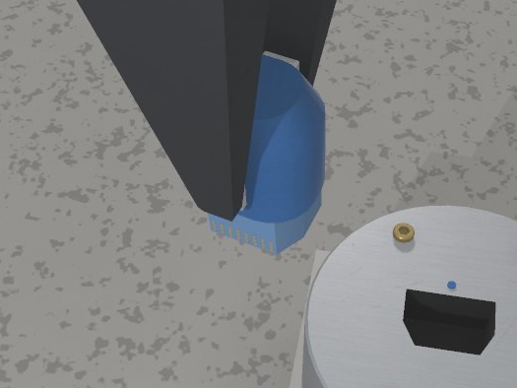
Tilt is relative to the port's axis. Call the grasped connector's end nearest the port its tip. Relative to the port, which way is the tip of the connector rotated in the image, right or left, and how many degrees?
Right, 2 degrees

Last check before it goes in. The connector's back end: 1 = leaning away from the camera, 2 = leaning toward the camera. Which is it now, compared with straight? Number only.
2

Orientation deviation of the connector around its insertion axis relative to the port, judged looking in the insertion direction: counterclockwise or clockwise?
clockwise

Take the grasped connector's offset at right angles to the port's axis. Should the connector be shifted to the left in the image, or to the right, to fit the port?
It should be shifted to the right.

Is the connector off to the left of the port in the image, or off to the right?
It's off to the left.

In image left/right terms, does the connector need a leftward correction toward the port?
No
